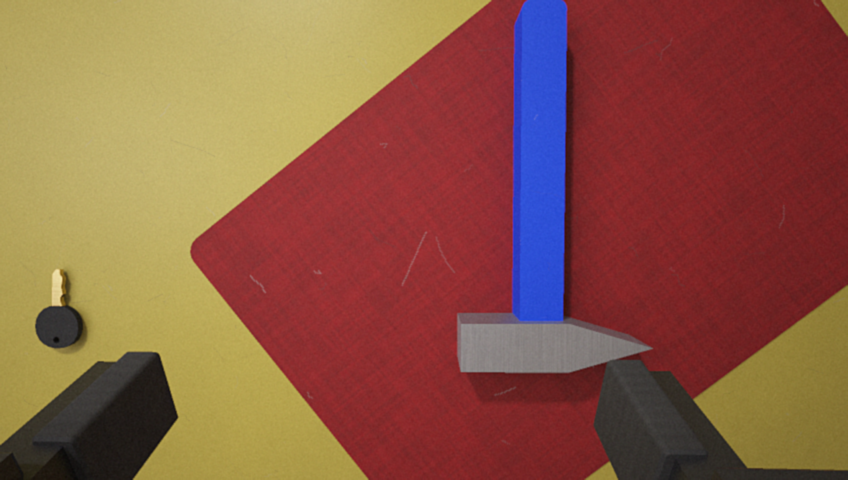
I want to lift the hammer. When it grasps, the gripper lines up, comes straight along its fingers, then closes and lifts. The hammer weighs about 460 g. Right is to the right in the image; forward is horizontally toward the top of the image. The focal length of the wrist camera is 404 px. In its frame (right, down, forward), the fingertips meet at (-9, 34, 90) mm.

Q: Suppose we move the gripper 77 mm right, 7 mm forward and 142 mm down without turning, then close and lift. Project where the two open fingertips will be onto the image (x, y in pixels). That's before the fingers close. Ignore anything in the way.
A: (462, 275) and (630, 277)

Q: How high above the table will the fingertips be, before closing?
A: 7 mm

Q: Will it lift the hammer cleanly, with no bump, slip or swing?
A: Yes.
